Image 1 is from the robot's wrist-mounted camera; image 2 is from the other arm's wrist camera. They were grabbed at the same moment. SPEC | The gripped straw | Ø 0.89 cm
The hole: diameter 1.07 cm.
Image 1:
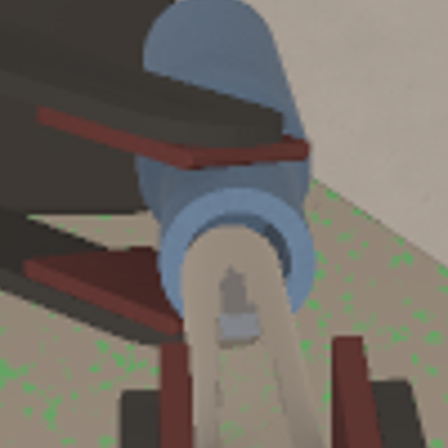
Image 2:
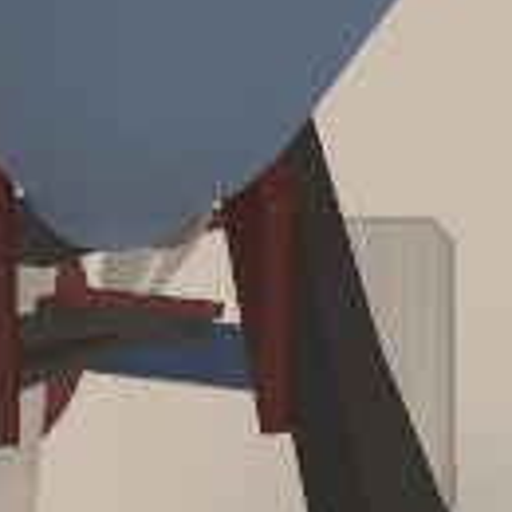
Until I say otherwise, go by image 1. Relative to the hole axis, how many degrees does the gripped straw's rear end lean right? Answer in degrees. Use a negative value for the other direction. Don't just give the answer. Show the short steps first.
Tip at (231, 273)
30 mm back along its center line: (246, 373)
If it were straight, that would be at (243, 373)
The difference has a component of 3.1 px right
At about 13.24 px/mm, that's 3.1 / 13.24 = 0.2 mm
Its rear end leans asin(0.2 / 30) = 0° that way
=> 0

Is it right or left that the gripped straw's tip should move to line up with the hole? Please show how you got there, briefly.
Tip at (231, 273), hole at (237, 264)
Gap along the axis ≈ 23.3 mm
Pushed straight in, it lands at (223, 214)
Its miss has a component of 14.3 px left
Scale that way ≈ 10.06 px/mm
Offset = 14.3 / 10.06 = 1.4 mm
=> right

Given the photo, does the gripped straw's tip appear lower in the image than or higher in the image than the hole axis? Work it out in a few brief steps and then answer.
Tip at (231, 273), hole at (237, 264)
Gap along the axis ≈ 23.3 mm
Pushed straight in, it lands at (223, 214)
Its miss has a component of 49.0 px toward the top of the picture
Scale that way ≈ 9.78 px/mm
Offset = 49.0 / 9.78 = 5.0 mm
=> higher
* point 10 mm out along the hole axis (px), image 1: (241, 289)
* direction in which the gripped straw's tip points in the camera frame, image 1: [0.00, -0.25, 0.97]
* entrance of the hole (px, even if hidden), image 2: (113, 153)
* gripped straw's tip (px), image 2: (162, 207)
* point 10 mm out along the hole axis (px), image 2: (110, 170)
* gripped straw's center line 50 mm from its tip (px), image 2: (142, 253)
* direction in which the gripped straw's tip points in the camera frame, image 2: [-0.01, -0.23, -0.97]
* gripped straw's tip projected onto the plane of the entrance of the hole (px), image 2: (175, 174)
